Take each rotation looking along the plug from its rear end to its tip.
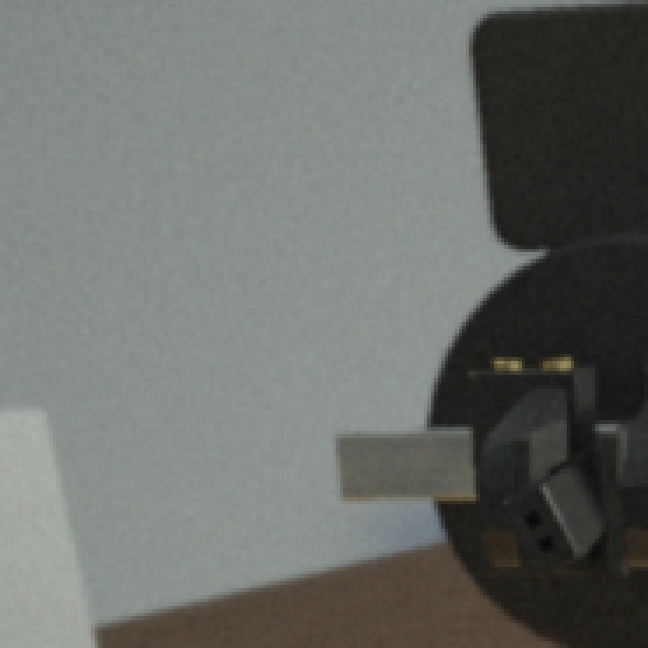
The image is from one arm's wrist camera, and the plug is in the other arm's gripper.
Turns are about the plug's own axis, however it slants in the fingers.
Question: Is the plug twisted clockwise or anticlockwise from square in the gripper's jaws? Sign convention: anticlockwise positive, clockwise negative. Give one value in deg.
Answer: -26

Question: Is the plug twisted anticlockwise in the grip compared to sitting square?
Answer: No

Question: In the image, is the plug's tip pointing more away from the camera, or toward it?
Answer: Toward
